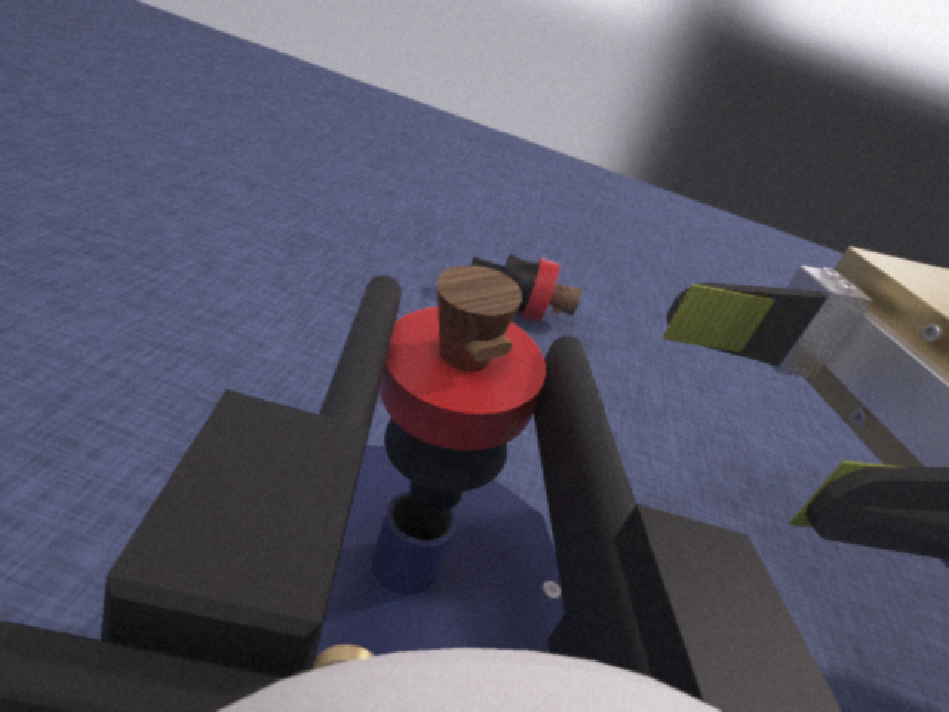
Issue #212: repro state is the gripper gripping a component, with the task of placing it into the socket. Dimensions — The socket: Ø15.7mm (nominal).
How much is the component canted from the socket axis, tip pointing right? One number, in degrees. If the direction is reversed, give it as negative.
4.7
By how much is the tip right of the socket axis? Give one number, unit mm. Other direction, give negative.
1
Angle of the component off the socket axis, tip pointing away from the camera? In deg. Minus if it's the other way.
7.2
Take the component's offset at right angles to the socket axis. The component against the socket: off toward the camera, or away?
away
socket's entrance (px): (422, 516)
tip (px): (435, 490)
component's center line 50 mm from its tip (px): (465, 355)
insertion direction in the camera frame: [-0.28, 0.80, 0.53]
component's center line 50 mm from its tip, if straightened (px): (487, 346)
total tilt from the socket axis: 8.6°
